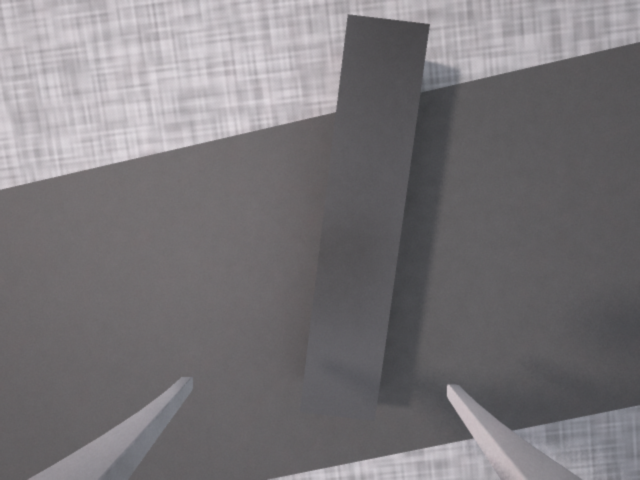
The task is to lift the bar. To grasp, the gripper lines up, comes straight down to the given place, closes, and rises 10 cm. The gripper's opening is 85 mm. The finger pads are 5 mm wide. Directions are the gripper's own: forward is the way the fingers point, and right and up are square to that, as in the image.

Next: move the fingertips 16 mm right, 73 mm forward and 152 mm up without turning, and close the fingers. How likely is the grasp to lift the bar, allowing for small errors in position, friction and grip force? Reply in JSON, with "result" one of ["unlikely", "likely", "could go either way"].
{"result": "unlikely"}
